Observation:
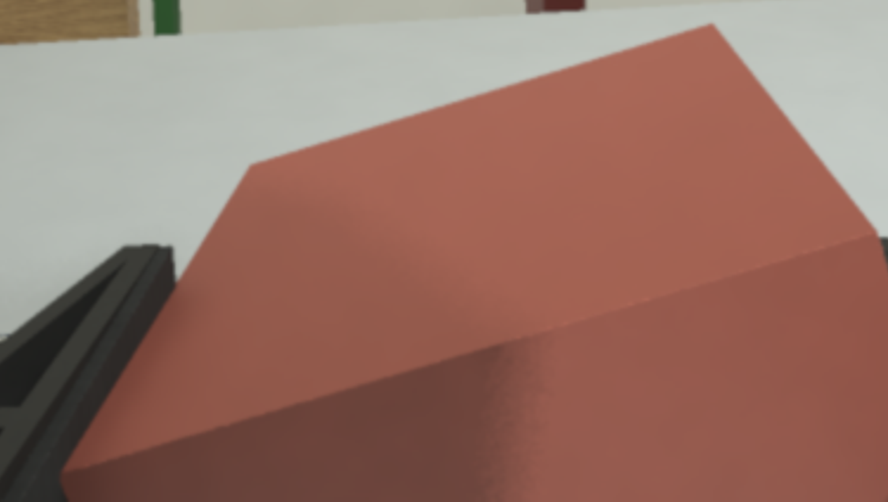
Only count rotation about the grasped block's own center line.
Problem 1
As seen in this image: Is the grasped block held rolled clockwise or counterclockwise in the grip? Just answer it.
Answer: counterclockwise
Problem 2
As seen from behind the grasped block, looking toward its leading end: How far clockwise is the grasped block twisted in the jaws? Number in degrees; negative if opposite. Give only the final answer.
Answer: -17
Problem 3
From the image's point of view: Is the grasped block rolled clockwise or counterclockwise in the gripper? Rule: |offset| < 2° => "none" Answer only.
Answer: counterclockwise
